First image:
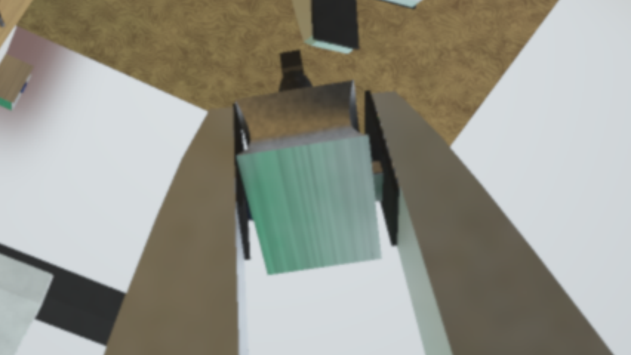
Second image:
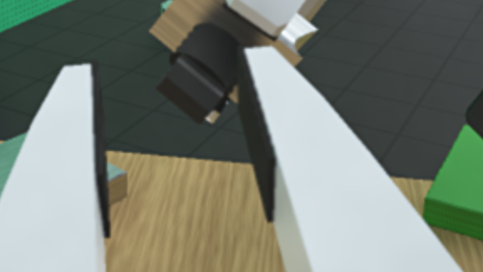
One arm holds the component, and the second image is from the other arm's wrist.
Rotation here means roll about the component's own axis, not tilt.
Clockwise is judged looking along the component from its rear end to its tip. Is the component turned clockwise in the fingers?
No
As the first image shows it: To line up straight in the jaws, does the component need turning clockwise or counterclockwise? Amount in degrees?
Clockwise, 4.9°
